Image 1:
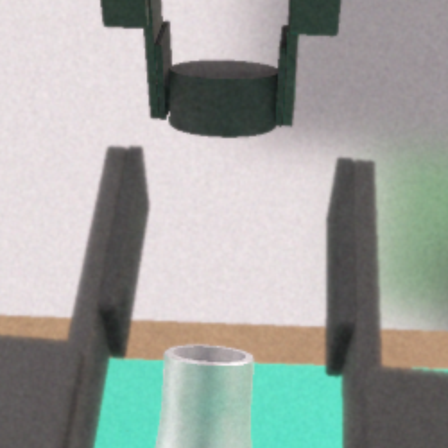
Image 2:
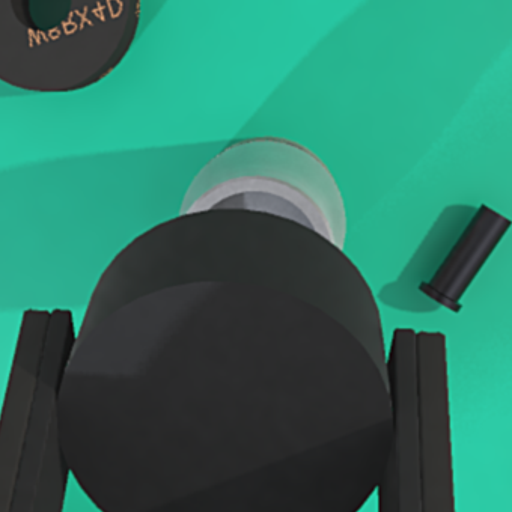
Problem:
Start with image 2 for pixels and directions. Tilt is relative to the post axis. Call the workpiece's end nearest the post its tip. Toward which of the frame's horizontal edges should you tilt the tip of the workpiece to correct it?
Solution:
Toward the bottom edge
